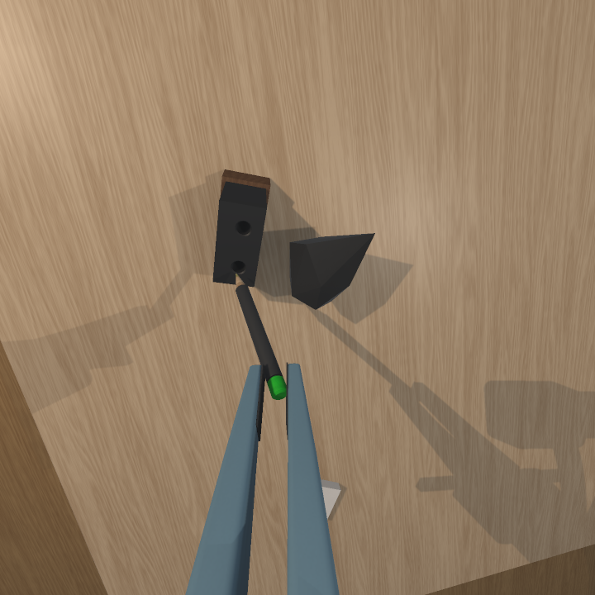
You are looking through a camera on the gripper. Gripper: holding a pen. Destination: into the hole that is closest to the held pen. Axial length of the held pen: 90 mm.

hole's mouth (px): (238, 267)
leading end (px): (236, 273)
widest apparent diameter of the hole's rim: 14 px
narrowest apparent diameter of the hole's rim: 12 px
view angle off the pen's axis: 40°
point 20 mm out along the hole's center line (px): (236, 283)
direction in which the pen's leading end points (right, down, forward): [-0.35, -0.65, 0.68]
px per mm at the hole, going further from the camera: 1.4
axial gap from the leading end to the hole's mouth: 0.6 cm
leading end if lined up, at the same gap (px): (238, 271)
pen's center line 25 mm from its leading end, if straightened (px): (233, 295)
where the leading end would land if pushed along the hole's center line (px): (236, 269)
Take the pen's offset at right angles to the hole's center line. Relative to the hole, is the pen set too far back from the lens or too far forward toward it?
Too far back from the lens, 2 mm.
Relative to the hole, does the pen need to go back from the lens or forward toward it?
Forward toward the lens, 2 mm.
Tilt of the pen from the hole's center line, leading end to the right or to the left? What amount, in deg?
left, 17°
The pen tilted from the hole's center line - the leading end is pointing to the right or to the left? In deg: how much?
left, 17°
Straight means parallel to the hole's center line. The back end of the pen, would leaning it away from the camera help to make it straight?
No
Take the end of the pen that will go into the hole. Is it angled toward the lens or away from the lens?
Toward the lens
